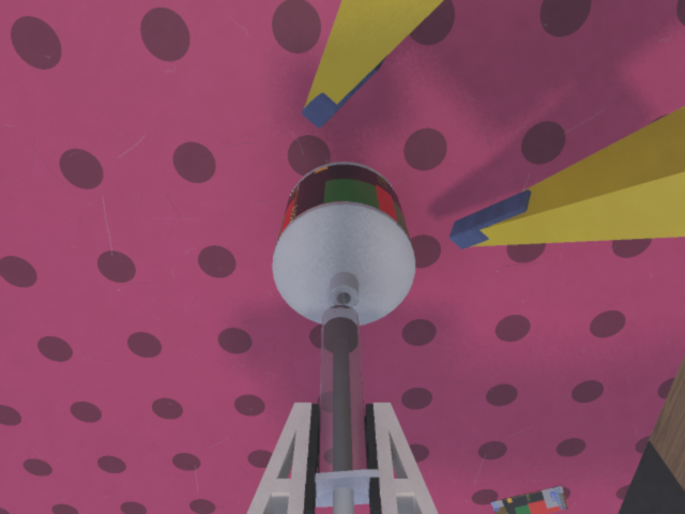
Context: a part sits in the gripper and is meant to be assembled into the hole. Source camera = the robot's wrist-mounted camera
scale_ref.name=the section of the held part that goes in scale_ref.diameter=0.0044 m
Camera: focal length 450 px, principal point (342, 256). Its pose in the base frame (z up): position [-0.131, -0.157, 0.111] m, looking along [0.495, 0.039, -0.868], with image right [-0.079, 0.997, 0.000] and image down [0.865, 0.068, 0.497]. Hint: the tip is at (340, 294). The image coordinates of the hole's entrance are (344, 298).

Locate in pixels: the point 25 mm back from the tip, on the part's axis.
(340, 348)

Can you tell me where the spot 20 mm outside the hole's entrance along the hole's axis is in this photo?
(344, 333)

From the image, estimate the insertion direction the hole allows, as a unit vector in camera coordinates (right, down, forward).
[0.00, -0.50, 0.87]

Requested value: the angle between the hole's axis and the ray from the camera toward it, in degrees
35 degrees

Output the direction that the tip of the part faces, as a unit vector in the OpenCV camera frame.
[-0.02, -0.61, 0.80]

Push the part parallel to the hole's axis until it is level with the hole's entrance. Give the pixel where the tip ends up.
(340, 291)

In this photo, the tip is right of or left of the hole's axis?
Left

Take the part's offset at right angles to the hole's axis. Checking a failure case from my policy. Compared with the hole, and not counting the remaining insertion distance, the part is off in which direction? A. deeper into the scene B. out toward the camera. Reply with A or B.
B

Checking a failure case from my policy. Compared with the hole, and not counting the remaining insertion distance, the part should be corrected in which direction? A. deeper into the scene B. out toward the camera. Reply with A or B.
A

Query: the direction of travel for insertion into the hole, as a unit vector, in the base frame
[0.00, 0.00, -1.00]

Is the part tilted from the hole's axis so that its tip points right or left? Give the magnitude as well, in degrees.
Left, 1 degree

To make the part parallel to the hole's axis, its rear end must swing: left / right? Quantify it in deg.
Left, 1 degree

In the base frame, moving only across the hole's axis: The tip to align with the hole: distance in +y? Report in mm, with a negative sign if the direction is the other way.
1.7

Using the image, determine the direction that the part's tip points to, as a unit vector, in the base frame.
[-0.13, -0.03, -0.99]

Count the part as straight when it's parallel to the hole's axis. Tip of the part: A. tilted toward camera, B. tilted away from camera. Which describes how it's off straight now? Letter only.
A

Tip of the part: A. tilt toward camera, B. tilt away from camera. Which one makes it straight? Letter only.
B

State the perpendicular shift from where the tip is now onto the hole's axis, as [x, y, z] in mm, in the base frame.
[2.9, 1.7, 0.0]
